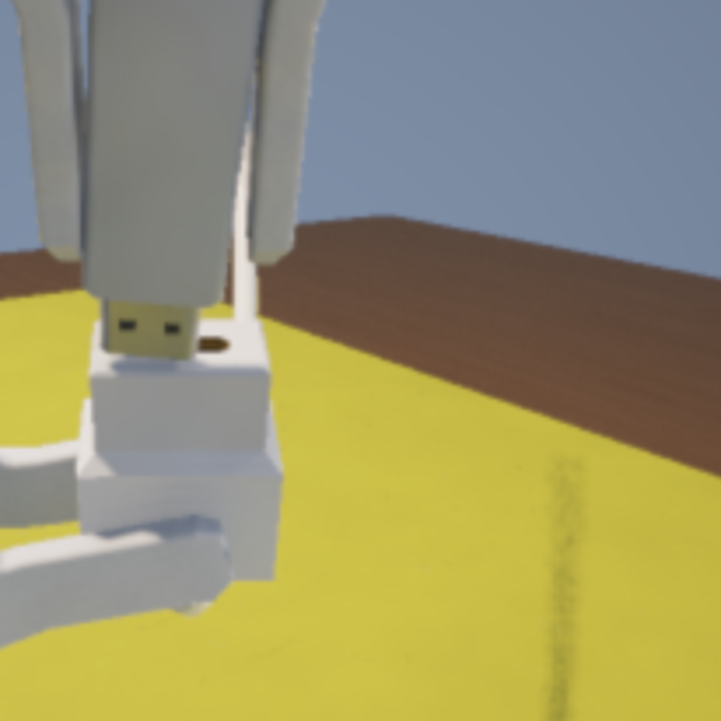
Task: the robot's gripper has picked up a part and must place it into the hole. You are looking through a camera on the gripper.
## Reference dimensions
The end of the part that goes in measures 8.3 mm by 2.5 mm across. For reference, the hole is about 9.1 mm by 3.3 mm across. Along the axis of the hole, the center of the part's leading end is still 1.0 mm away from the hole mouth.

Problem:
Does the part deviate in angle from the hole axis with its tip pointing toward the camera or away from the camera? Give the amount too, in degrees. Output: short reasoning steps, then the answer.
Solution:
If it were straight, the part would be seen about 60° from end-on
It's seen about 53° from end-on
Its tail end leans 60 - 53 = 7° toward the camera, so its tip points away from the camera
Answer: Away, 7 degrees
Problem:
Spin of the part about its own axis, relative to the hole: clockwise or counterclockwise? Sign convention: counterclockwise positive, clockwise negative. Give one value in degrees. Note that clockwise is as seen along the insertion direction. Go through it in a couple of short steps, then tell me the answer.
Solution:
Across its tip, its midline runs from (99, 346) to (196, 354)
Matched to the hole, that would run from (99, 347) to (196, 353)
So it's rolled about 2° clockwise
Answer: -2
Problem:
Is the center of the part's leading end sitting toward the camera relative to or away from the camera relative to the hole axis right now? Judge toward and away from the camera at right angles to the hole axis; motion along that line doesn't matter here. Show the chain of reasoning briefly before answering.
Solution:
Tip at (147, 350), hole at (179, 344)
Gap along the axis ≈ 1.0 mm
Pushed straight in, it lands at (148, 361)
Its miss has a component of 16.9 px toward the camera
Scale that way ≈ 5.85 px/mm
Offset = 16.9 / 5.85 = 2.9 mm
Answer: Toward
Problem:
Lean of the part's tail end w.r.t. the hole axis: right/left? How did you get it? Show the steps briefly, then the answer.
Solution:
Tip at (147, 350)
20 mm back along its center line: (166, 123)
If it were straight, that would be at (145, 109)
The difference has a component of 21.3 px right
At about 13.96 px/mm, that's 21.3 / 13.96 = 1.5 mm
Its tail end leans asin(1.5 / 20) = 4° that way, so its tip points left
Answer: Right
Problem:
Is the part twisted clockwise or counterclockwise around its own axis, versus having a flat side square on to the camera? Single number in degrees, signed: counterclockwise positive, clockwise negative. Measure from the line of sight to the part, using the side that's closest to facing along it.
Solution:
+1
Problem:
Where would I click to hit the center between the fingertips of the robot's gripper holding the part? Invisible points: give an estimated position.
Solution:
(166, 240)
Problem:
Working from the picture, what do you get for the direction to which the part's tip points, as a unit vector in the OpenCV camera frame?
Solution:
[-0.09, 0.72, 0.69]
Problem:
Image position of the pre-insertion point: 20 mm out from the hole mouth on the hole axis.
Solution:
(181, 112)
